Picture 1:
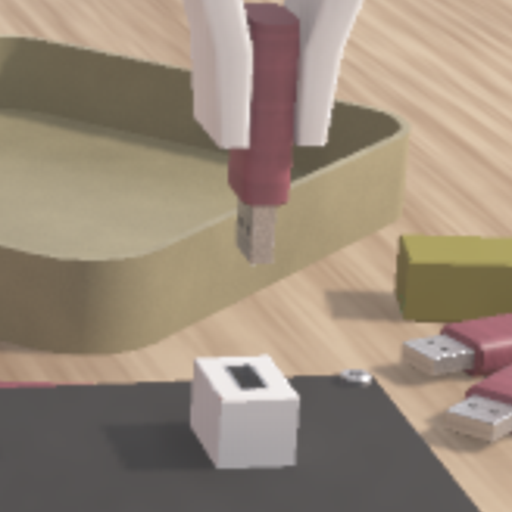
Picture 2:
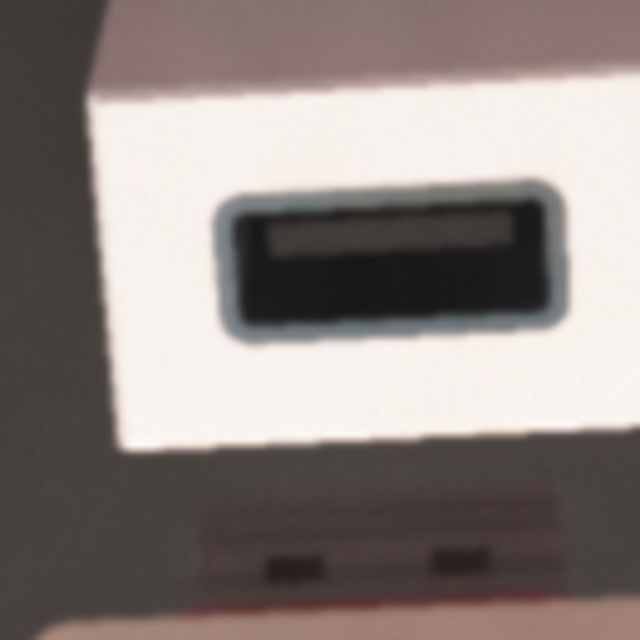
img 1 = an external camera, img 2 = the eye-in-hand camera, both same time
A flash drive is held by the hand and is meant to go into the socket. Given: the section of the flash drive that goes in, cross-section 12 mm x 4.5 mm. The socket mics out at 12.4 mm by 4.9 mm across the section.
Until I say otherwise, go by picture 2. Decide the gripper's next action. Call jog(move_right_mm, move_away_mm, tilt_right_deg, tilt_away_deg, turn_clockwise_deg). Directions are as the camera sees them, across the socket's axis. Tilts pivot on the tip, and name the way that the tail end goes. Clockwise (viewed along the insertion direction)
jog(0.1, 0.2, 0, 0, 0)

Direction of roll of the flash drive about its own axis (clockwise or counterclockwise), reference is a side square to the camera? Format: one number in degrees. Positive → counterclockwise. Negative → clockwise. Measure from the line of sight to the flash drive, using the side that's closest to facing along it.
+4

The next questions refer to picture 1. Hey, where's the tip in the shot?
x=253, y=254

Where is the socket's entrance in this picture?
x=246, y=377

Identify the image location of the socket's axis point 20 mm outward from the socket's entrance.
x=252, y=279

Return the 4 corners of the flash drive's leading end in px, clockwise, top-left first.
x=234, y=244, x=257, y=244, x=273, y=264, x=250, y=265

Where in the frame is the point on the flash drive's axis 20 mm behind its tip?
x=260, y=152

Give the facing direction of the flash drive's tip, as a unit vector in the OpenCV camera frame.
[-0.03, 0.89, 0.46]

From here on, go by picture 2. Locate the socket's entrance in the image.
x=391, y=262

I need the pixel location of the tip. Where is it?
x=383, y=548

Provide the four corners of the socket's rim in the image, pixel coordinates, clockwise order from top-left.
x=229, y=212, x=546, y=196, x=552, y=312, x=238, y=327

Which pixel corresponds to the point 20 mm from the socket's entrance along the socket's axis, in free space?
x=387, y=485

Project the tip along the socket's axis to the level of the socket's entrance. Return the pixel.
x=388, y=258

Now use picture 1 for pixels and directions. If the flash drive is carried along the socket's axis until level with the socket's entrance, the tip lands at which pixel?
x=245, y=377

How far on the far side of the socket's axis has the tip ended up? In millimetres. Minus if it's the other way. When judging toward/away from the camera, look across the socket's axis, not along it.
-0.2
